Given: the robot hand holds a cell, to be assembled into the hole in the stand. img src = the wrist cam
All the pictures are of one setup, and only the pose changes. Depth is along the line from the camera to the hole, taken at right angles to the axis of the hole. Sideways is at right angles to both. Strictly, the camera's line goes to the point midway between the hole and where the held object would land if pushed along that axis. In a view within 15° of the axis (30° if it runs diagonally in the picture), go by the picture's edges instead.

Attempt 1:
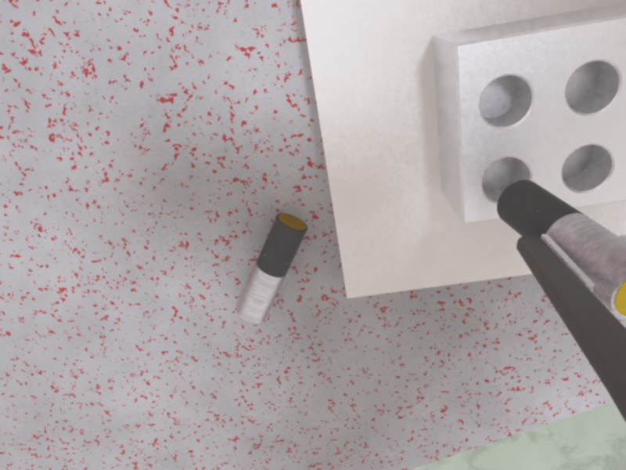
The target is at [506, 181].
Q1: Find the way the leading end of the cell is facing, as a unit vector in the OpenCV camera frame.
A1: [-0.19, -0.46, 0.87]

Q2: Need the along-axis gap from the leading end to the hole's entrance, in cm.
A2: 1.15 cm

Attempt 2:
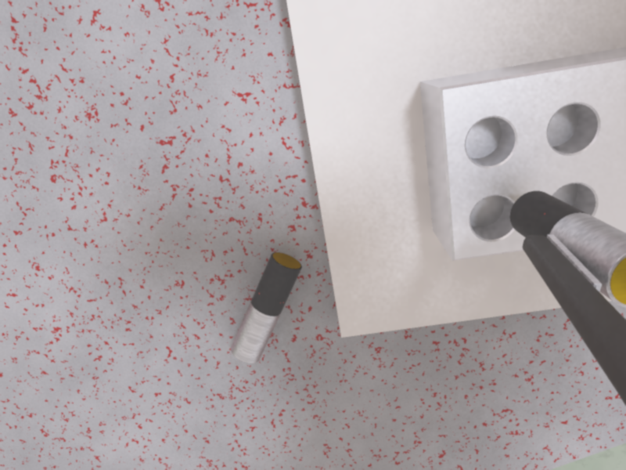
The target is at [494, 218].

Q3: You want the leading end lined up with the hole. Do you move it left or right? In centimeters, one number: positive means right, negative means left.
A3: -0.76

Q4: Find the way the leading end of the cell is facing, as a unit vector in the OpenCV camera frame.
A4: [-0.05, -0.33, 0.94]

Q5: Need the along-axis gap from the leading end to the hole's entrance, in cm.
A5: 1.06 cm

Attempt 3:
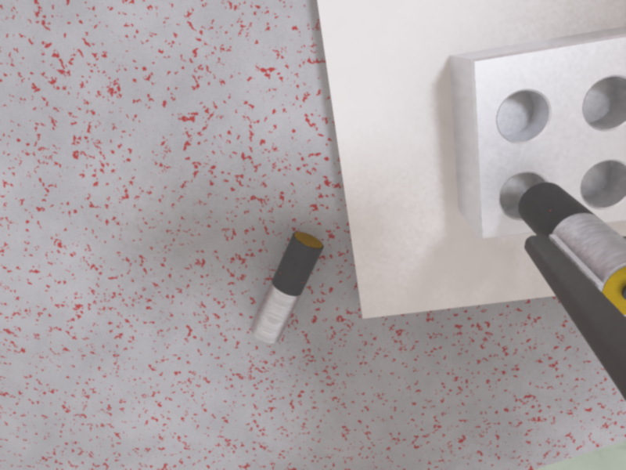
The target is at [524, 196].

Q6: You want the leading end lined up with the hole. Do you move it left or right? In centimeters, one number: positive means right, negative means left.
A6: -0.22

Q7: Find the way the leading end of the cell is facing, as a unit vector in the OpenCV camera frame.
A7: [0.01, -0.43, 0.90]

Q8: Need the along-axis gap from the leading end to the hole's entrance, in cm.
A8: 0.83 cm

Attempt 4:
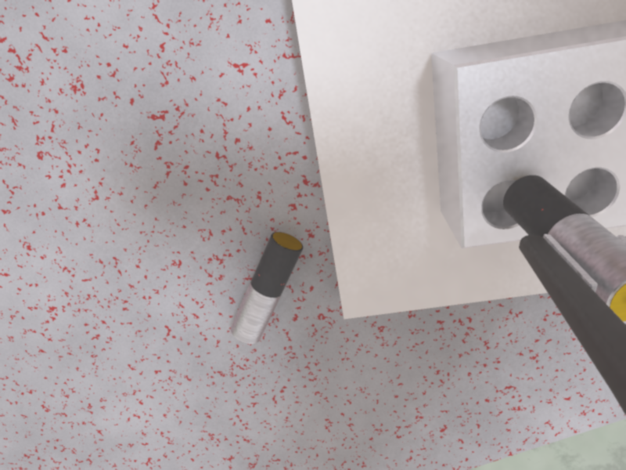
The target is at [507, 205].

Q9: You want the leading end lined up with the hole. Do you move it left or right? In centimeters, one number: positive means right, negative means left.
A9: -0.36

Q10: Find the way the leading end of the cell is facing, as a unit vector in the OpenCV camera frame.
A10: [-0.14, -0.52, 0.84]

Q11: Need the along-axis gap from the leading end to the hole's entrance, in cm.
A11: 0.28 cm

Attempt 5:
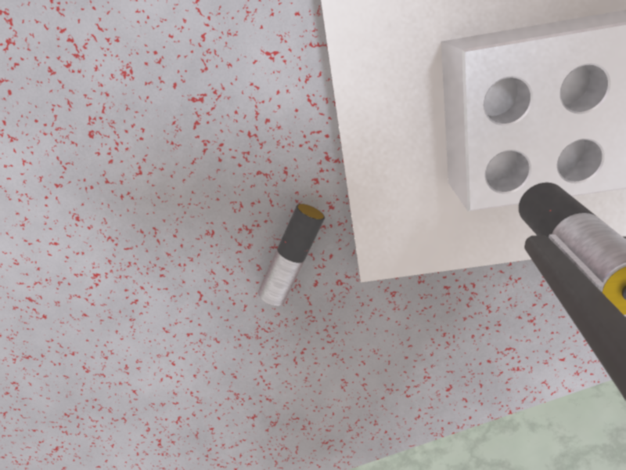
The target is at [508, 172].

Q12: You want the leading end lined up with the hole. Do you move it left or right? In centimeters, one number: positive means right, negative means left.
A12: 0.00

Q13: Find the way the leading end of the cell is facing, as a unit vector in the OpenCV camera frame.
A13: [0.01, -0.43, 0.90]

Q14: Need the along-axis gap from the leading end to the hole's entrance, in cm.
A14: 3.06 cm

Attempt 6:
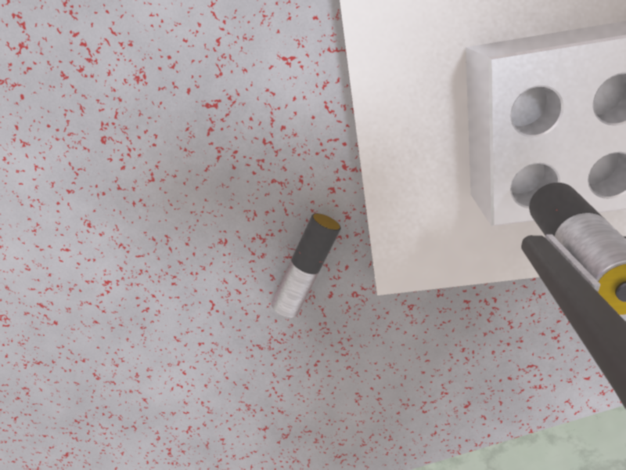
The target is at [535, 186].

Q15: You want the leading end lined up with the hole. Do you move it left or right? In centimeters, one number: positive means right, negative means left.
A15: 0.14

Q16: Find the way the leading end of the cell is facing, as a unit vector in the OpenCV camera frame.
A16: [0.11, -0.43, 0.90]

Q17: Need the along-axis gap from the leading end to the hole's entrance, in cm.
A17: 1.94 cm

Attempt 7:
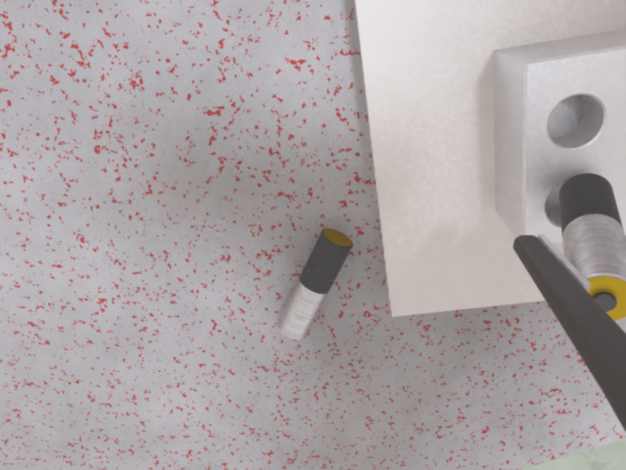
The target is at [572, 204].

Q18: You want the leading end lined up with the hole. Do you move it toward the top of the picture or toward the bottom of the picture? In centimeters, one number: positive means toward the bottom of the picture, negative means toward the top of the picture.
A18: 0.45

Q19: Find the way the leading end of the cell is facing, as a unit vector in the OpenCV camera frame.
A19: [0.33, -0.53, 0.78]

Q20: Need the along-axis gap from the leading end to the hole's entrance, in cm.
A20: 0.25 cm

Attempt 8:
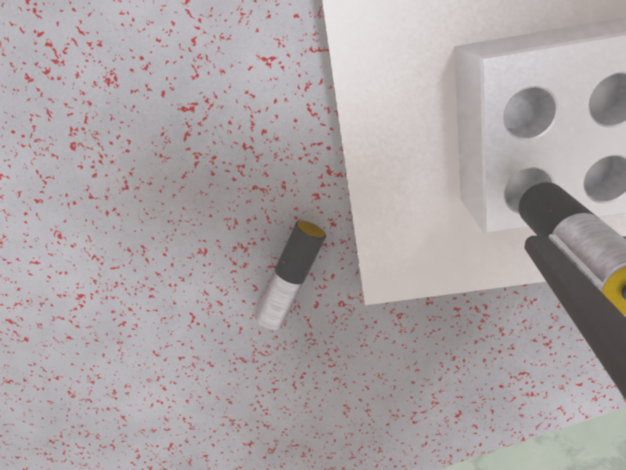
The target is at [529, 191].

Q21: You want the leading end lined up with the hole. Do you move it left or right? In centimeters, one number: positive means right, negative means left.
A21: 0.03

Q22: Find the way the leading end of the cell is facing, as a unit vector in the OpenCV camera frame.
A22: [0.01, -0.43, 0.90]

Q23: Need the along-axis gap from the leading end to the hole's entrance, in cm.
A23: 1.10 cm
